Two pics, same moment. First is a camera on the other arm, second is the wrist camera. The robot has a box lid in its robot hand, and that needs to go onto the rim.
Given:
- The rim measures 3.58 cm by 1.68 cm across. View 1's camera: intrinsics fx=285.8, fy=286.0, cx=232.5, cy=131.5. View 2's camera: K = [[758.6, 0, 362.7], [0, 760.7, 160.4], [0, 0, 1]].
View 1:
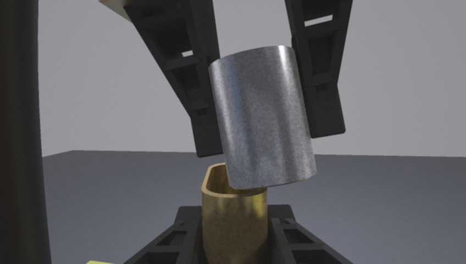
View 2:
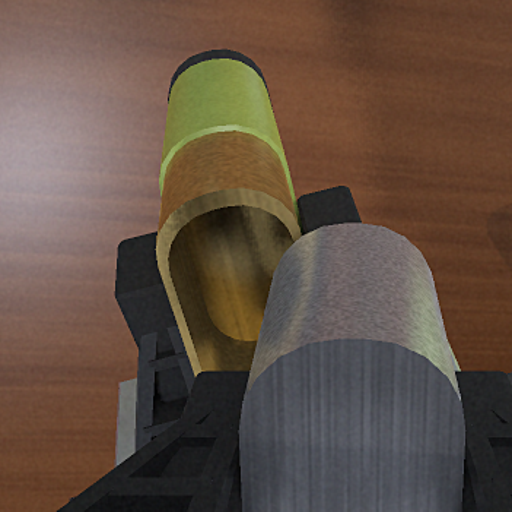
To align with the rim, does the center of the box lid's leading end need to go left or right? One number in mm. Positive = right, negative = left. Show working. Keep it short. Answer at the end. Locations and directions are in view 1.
Leading end at (275,172), rim at (234,176)
Gap along the axis ≈ 3.2 mm
Pushed straight on, it lands at (275,184)
Its miss has a component of 40.9 px right
Scale that way ≈ 3.66 px/mm
Offset = 40.9 / 3.66 = 11.2 mm
Final answer: -11.2
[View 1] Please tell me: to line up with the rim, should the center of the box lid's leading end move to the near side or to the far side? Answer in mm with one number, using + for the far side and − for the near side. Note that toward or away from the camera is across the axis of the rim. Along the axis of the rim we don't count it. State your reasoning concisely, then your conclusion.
View 1: leading end at (275,172), rim at (234,176)
View 2: leading end at (352,368), rim at (251,321)
Let g be the gap along the axis, d the offset away from view 1's camera, and s the offset to the right in view 1
s ≈ 11.2 mm
In view 1 it looks 0.8 mm out along the axis: 0.96 g + 0.27 d - 0.02 s = 0.8
In view 2 it looks 7.3 mm out along the axis: 0.56 g - 0.83 d - 0.06 s = 7.3
Solving: g = 3.2 mm, d = -7.5 mm
Final answer: 7.5
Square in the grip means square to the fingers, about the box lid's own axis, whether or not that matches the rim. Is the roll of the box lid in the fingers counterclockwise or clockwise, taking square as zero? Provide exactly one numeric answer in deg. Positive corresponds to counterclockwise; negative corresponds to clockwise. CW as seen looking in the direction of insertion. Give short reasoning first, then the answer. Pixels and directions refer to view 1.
Across its leading end, its midline runs from (238,177) to (313,166)
Square in the fingers, that would run from (238,177) to (313,166)
So it's rolled about 0°
Final answer: 0
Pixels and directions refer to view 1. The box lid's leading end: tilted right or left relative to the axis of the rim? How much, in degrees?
10 degrees right
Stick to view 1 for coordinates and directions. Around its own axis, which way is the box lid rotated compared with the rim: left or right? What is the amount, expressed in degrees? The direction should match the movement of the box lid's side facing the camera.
11 degrees left
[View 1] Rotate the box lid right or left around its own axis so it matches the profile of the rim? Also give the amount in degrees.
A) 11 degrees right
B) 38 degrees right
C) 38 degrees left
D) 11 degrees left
A
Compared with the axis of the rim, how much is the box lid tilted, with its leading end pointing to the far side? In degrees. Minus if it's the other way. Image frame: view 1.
-7
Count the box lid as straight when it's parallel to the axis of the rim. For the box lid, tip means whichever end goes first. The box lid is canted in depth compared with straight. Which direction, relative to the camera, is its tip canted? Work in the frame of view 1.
Toward the camera
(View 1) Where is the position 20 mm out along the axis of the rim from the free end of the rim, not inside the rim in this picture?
(233,106)
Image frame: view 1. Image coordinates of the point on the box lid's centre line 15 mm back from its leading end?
(264,115)
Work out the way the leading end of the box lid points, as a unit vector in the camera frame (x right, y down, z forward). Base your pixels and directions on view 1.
[0.18, 0.98, -0.02]
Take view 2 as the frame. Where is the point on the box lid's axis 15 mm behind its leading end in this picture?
(352,446)
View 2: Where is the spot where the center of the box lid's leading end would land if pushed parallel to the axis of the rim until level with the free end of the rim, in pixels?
(348,353)
